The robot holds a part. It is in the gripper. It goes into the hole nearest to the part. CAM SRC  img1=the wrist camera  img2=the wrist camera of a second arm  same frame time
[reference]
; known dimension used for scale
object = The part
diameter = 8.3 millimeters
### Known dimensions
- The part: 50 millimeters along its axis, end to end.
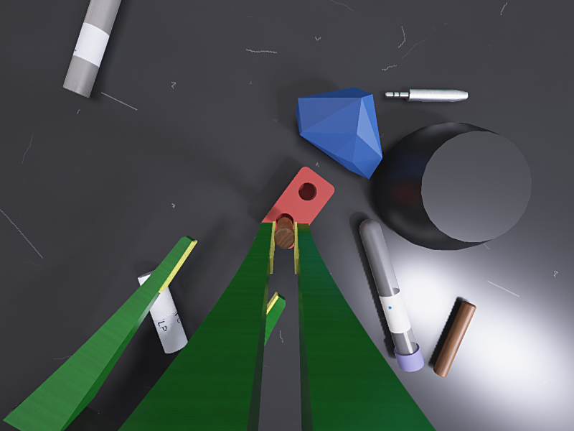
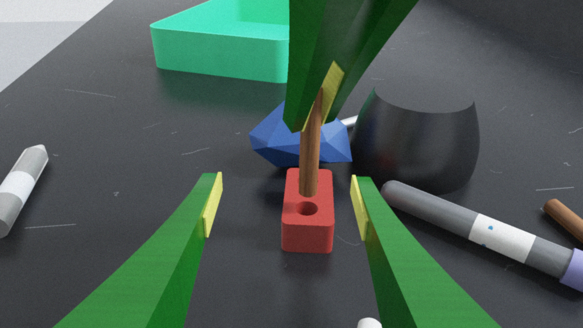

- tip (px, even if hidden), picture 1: [284, 224]
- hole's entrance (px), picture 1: [284, 222]
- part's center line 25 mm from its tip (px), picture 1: [284, 230]
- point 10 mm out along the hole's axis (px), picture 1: [284, 224]
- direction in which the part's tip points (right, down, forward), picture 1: [-0.01, -0.08, 1.00]
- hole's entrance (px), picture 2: [306, 208]
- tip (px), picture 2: [307, 192]
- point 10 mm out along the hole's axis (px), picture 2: [307, 190]
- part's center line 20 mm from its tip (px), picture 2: [309, 154]
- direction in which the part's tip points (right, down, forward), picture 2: [-0.01, 0.84, 0.54]
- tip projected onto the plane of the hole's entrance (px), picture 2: [307, 208]
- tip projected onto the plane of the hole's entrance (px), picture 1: [284, 222]
